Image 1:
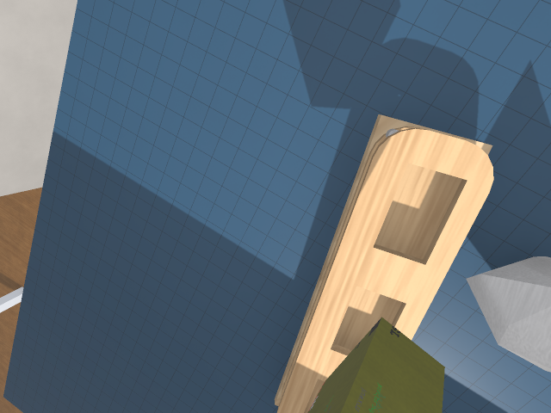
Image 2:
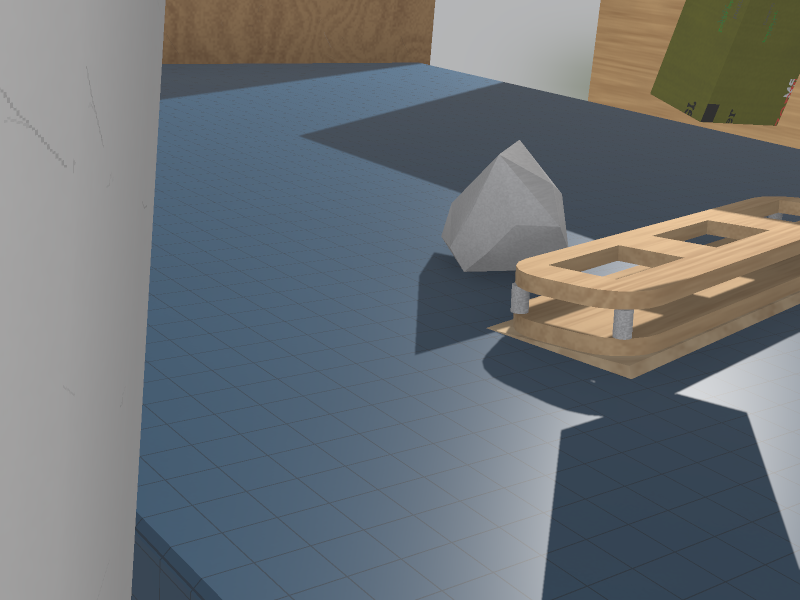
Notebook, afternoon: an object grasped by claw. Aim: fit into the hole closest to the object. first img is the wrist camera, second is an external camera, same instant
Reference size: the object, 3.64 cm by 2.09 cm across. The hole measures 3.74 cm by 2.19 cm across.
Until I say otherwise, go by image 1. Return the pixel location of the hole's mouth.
(366, 327)
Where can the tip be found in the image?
(378, 374)
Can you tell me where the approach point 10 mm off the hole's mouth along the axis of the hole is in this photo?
(367, 343)
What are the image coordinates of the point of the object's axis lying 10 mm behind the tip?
(370, 396)
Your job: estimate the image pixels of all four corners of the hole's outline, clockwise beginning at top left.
(356, 285), (406, 303), (375, 366), (330, 349)
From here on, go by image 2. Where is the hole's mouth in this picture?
(711, 233)
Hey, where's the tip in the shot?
(714, 110)
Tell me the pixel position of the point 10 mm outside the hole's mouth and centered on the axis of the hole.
(714, 202)
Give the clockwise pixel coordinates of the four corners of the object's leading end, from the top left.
(650, 94), (726, 99), (776, 126), (700, 122)
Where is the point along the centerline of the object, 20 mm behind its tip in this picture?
(740, 46)
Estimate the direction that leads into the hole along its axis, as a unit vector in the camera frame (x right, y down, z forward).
[-0.03, 0.97, 0.26]
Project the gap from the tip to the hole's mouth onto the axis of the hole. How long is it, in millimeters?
40 mm
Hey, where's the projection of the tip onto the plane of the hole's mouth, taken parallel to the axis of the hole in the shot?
(701, 240)
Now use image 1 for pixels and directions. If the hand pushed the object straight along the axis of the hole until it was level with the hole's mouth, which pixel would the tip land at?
(369, 302)
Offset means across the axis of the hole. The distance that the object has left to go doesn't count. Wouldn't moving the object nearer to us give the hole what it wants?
No
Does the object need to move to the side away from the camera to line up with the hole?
Yes
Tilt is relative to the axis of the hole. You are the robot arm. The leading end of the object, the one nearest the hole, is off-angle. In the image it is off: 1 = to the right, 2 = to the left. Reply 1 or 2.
1
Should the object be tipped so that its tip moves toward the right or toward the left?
Its tip should move toward the left.
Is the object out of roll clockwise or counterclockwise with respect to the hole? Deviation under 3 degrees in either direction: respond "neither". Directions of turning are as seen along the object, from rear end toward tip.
Clockwise
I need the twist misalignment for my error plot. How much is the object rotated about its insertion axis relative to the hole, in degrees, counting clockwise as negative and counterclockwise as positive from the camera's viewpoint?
-12.4°
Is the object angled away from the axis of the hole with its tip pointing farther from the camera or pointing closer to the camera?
Farther
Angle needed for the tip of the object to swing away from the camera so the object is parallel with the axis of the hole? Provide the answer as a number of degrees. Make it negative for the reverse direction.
-6.9
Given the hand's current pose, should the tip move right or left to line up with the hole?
Left
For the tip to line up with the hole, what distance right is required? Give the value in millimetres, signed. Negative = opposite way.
-3
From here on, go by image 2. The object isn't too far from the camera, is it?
No, it isn't.
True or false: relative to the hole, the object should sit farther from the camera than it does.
True
